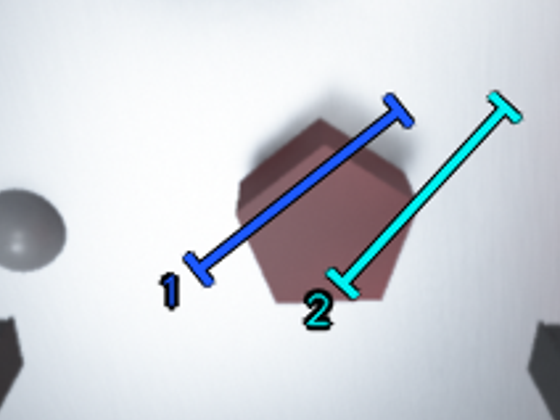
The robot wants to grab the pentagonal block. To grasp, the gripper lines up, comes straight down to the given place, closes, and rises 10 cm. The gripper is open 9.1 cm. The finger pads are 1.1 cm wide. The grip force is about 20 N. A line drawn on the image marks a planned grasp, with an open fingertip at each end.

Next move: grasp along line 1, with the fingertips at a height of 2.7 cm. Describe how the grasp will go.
It's held firmly, and lifts cleanly.
